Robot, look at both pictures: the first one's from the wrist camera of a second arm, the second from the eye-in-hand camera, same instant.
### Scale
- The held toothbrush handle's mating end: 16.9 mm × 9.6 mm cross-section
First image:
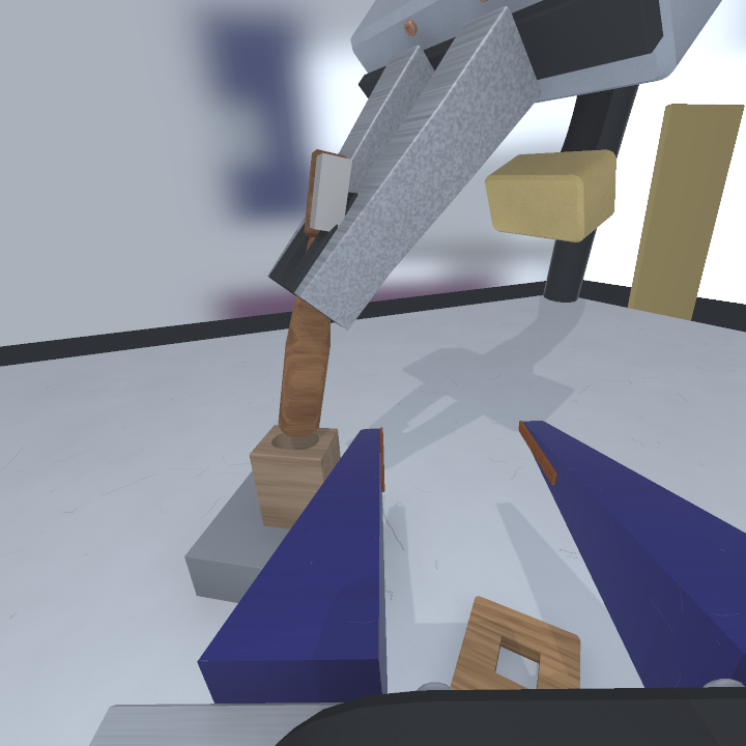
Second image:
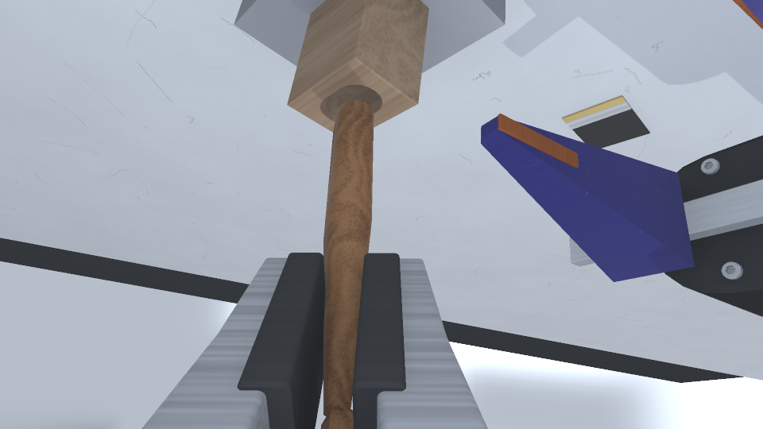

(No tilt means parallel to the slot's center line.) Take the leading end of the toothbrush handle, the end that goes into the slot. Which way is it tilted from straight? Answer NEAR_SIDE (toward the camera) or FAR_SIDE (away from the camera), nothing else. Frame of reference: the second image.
FAR_SIDE

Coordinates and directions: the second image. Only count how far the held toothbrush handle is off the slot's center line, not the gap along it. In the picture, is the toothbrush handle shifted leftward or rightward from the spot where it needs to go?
It's shifted rightward.

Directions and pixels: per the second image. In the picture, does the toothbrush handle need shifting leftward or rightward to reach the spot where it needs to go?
It needs shifting leftward.

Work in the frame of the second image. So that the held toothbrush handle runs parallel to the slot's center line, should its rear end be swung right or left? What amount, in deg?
left, 5 degrees

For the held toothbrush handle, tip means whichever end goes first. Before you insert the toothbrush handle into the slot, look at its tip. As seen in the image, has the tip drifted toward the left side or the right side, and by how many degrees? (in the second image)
The left side, 5 degrees

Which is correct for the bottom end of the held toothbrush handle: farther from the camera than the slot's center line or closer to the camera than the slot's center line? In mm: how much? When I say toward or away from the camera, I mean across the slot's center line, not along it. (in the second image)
closer, 1.3 mm

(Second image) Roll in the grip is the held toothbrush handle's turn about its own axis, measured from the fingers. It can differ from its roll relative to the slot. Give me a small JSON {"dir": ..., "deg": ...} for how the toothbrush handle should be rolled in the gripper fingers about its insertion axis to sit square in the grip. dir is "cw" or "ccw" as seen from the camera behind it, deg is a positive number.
{"dir": "ccw", "deg": 14}

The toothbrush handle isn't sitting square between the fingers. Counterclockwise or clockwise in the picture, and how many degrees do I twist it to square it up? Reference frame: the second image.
Counterclockwise, 14°

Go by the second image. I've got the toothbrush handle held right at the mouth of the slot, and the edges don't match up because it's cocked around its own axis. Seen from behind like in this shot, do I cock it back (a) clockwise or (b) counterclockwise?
a

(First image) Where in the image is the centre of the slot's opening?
(295, 440)

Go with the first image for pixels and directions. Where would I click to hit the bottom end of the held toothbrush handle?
(297, 433)

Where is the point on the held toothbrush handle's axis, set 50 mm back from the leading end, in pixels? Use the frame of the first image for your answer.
(311, 316)

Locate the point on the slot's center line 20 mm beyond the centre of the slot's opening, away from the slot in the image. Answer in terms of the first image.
(288, 397)

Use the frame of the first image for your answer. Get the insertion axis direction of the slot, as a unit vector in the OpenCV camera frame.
[0.06, 0.93, 0.35]

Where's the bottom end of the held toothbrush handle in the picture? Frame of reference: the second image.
(353, 114)

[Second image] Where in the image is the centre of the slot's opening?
(350, 105)

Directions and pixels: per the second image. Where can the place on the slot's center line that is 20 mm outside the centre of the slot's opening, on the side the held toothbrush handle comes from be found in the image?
(339, 166)

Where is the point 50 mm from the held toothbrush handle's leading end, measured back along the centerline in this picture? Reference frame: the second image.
(344, 274)

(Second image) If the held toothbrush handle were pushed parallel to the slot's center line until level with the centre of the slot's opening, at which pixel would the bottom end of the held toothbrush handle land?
(355, 103)

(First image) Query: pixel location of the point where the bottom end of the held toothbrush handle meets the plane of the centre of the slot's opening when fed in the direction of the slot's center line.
(299, 441)
